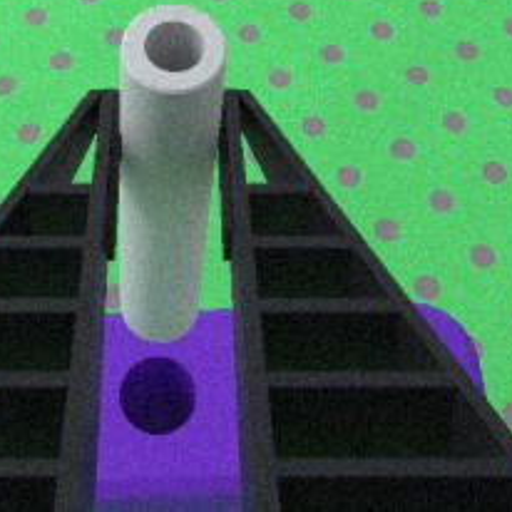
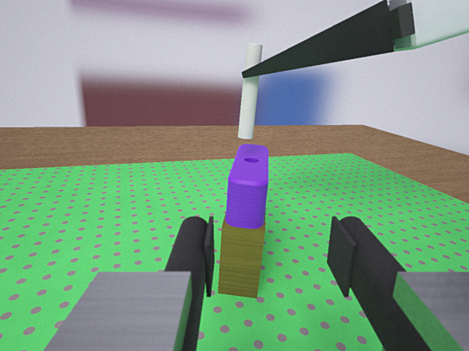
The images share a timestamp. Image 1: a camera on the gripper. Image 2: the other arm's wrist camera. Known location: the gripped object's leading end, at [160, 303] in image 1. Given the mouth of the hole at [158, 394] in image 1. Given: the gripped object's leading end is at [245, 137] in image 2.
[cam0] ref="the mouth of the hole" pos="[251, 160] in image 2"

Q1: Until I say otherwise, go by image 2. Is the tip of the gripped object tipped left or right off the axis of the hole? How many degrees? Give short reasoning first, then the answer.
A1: Tip at [245, 137]
50 mm back along its center line: [252, 64]
If it were straight, that would be at [251, 64]
The difference has a component of 1.3 px right
At about 1.5 px/mm, that's 1.3 / 1.5 = 0.9 mm
Its upper end leans asin(0.9 / 50) = 1° that way, so its tip points left
=> Left, 1°

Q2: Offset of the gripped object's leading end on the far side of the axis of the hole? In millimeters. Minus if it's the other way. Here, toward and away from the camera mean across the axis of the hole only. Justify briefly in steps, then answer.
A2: Image 2: tip at [245, 137], hole at [251, 160]
Image 1: tip at [160, 303], hole at [158, 394]
Let g be the gap along the axis, d the offset away from image 2's camera, and s the offset to the right in image 2
s ≈ -6.0 mm
In image 2 it looks 16.2 mm out along the axis: 0.95 g + 0.31 d = 16.2
In image 1 it looks 0.6 mm across the axis (right is positive): 1.0 d + 0.04 s = 0.6
Solving: g = 16.8 mm, d = 0.8 mm
=> +0.8

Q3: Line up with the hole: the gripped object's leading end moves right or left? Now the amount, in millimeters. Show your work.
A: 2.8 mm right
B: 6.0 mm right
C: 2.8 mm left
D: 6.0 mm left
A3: Tip at [245, 137], hole at [251, 160]
Gap along the axis ≈ 16.8 mm
Pushed straight in, it lands at [243, 159]
Its miss has a component of 8.1 px left
Scale that way ≈ 1.34 px/mm
Offset = 8.1 / 1.34 = 6.0 mm
=> B

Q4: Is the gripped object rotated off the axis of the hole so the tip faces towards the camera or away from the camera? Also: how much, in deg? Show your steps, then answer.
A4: If it were straight, the gripped object would be seen about 76° from end-on
It's seen about 78° from end-on
Its upper end leans 78 - 76 = 2° away from the camera, so its tip points towards the camera
=> Towards, 2°
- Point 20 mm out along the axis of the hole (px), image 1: [156, 338]
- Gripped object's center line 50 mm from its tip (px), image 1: [170, 111]
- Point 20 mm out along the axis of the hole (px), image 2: [253, 133]
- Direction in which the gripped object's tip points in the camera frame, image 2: [-0.09, 0.94, 0.33]
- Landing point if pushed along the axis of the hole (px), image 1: [160, 352]

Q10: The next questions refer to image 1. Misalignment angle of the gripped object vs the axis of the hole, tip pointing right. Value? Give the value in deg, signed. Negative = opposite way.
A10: -2

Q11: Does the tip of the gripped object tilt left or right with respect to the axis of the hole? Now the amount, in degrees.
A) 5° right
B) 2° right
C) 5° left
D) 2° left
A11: D
